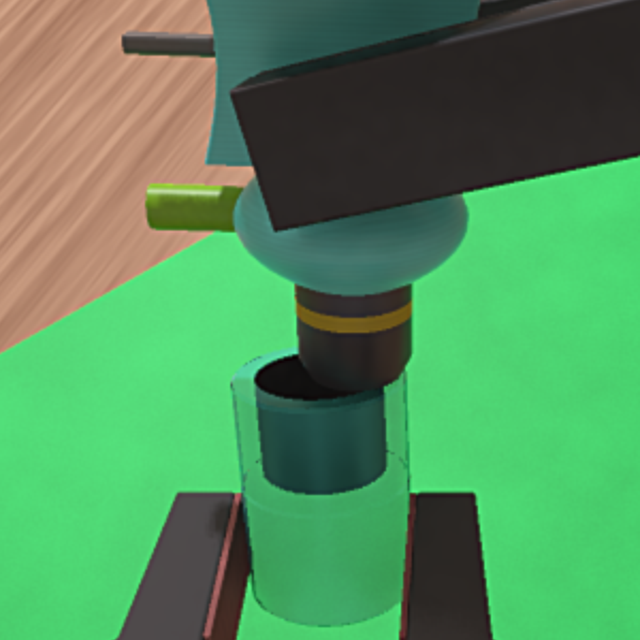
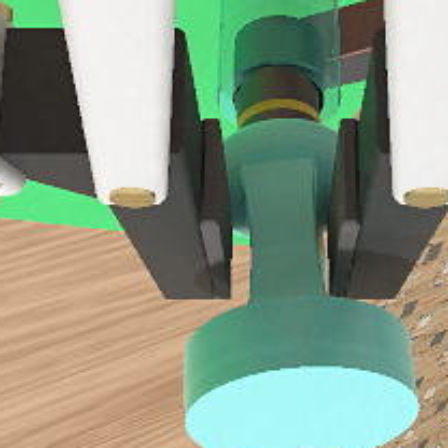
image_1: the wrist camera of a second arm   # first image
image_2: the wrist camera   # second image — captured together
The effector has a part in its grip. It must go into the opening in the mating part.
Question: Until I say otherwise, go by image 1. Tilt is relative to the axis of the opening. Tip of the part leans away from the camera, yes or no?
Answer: Yes
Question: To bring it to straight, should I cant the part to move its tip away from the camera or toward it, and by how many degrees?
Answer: Tip toward the camera, 4.1°
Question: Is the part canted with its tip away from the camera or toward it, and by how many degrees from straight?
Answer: Tip away from the camera, 4.1°
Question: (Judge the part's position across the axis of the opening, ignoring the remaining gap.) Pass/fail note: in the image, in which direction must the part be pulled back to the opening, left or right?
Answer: Left
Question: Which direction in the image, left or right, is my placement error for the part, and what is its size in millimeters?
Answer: Right, 4.1 mm
